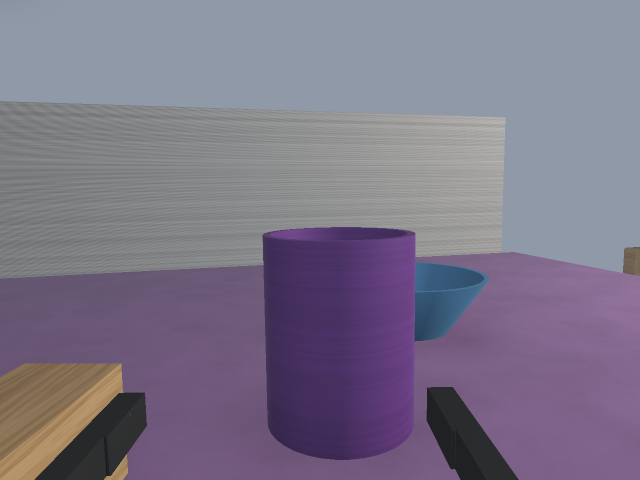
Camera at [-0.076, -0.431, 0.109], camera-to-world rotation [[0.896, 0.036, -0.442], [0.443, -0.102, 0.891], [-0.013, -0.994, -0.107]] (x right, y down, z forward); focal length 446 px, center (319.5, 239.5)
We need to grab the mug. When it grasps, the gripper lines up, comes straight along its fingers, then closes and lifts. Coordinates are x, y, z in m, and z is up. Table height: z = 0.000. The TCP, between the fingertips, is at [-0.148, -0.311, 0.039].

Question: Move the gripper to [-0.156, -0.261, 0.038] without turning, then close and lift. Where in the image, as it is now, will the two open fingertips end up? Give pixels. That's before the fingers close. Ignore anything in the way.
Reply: [224, 357] and [435, 354]

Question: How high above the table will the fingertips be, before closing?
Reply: 0.038 m

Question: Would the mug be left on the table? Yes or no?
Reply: Yes
